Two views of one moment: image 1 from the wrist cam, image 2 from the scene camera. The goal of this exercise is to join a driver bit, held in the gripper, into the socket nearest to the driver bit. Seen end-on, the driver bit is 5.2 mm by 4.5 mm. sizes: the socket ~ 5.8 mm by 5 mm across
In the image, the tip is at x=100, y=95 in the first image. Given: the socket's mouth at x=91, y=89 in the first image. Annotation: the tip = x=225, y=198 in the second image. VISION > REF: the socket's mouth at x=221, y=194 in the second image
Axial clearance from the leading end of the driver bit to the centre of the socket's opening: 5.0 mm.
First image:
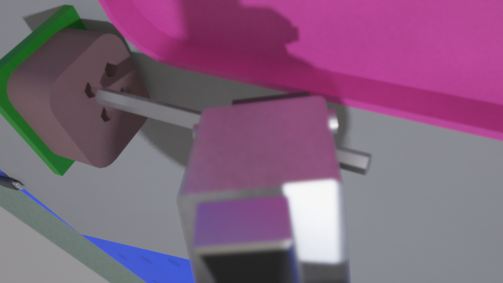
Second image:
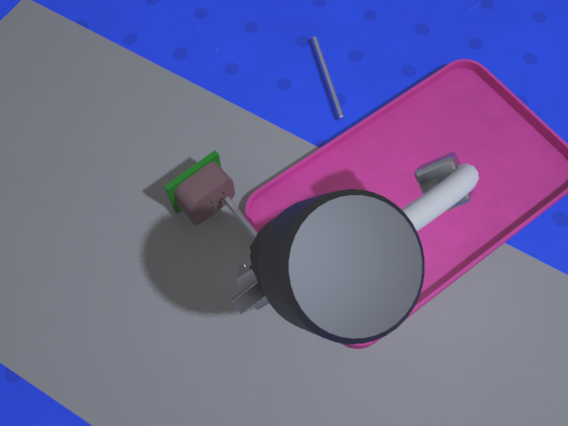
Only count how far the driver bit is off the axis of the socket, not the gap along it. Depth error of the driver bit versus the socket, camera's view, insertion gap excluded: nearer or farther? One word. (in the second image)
nearer
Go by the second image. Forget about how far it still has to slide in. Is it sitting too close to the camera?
Yes
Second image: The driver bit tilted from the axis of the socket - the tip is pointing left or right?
right
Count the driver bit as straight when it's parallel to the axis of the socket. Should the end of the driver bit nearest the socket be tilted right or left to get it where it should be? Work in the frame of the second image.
left
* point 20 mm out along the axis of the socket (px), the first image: x=141, y=100
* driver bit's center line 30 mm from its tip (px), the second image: x=251, y=229
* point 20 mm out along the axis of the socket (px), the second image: x=239, y=214
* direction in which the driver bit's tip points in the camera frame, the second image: [-0.61, -0.72, 0.32]
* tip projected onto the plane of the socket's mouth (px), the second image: x=221, y=193
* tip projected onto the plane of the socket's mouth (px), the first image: x=88, y=92
